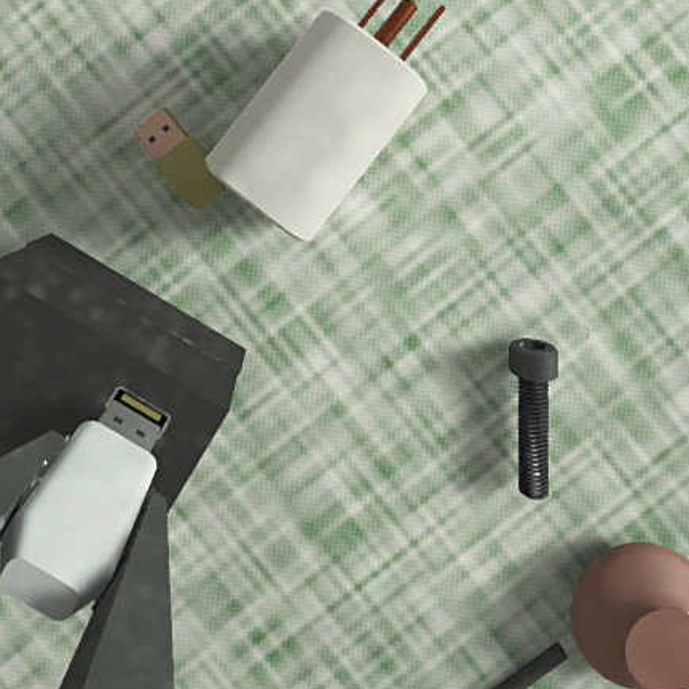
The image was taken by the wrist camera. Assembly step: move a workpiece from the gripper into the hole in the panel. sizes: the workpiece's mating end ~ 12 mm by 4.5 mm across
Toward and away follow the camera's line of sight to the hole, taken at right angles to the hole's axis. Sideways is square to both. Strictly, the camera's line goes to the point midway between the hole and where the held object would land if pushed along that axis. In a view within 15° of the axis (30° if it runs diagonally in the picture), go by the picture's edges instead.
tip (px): (131,421)
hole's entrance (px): (138,412)
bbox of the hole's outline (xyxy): [107, 387, 169, 437]
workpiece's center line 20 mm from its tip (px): (99,479)
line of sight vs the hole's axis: 29°
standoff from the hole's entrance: 4 mm
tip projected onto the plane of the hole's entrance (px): (137,411)
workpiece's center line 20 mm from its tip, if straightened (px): (99,478)
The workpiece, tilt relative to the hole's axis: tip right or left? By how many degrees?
0°
